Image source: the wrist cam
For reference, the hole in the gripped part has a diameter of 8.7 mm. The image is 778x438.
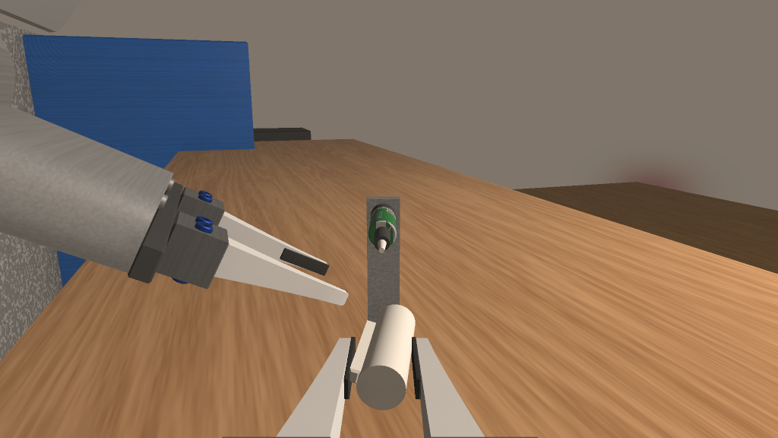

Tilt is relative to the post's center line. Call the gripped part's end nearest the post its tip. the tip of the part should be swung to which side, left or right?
left
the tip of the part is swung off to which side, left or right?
right
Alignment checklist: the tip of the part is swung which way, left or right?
right
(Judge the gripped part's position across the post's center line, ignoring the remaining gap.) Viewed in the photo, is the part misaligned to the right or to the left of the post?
Right
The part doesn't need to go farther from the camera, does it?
Yes, it does.
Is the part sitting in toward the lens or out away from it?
in
